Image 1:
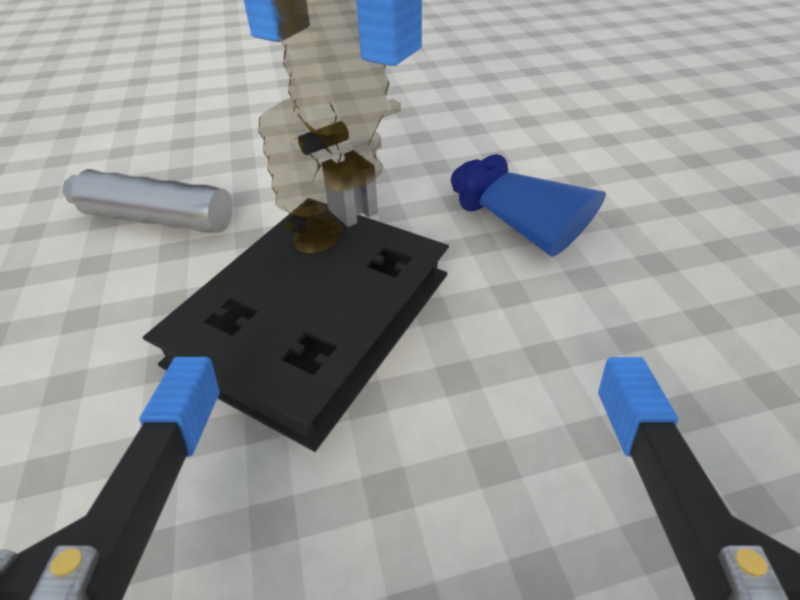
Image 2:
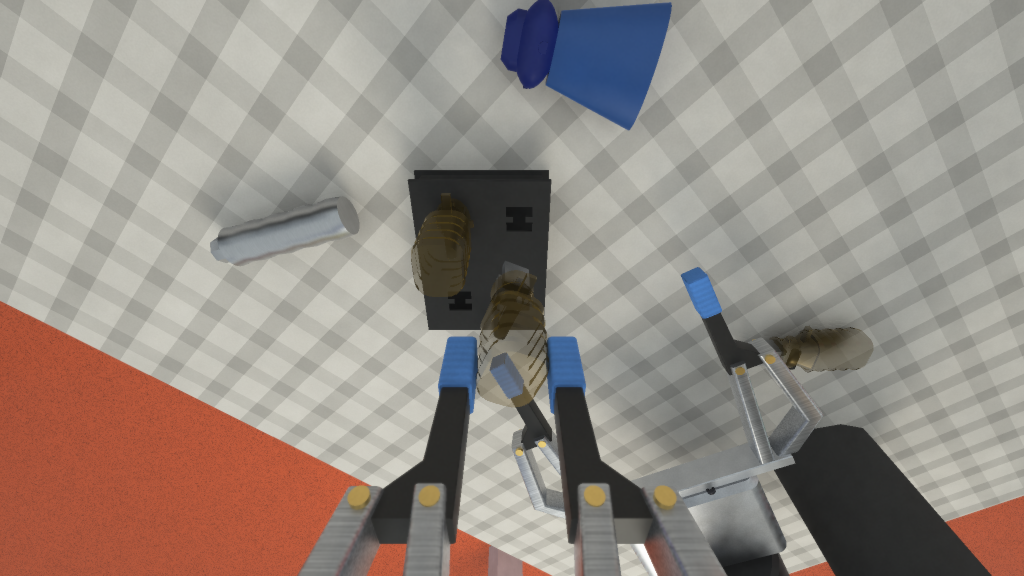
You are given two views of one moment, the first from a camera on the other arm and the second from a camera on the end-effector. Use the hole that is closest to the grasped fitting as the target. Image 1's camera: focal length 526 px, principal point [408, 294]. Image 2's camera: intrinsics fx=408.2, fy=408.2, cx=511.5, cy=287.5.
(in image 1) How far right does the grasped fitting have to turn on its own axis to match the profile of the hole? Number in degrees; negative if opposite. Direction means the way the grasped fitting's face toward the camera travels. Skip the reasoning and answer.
23
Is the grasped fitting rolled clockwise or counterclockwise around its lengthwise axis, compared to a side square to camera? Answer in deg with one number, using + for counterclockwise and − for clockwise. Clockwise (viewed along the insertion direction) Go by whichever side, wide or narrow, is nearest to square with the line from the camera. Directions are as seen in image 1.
29
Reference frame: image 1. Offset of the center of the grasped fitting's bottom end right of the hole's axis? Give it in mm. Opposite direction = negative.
-10.7
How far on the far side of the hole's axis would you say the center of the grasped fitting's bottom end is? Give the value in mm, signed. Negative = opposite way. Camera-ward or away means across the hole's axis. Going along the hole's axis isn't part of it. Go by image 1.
-8.9
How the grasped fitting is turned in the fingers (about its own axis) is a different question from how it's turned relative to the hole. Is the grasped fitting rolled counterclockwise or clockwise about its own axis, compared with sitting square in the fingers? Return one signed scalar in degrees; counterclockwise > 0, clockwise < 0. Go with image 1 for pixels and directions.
-23
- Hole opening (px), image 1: [389, 261]
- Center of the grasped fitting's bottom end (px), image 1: [353, 212]
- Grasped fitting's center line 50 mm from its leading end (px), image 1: [334, 46]
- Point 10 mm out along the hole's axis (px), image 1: [388, 240]
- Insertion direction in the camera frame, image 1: [0.02, 0.71, 0.71]
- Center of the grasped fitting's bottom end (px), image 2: [511, 274]
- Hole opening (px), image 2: [519, 219]
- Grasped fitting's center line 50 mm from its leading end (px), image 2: [511, 349]
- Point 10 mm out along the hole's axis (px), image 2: [519, 228]
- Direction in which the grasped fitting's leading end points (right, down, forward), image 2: [0.00, -0.54, 0.84]
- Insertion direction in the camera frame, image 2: [0.00, -0.54, 0.84]
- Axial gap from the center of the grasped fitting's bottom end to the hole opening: 29.5 mm
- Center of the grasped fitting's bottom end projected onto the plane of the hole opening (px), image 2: [511, 244]
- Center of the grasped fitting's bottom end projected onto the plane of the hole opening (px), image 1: [361, 280]
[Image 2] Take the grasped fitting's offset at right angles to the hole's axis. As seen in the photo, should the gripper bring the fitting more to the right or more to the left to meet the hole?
It should bring it more to the right.
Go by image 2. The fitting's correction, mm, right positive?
3.8 mm
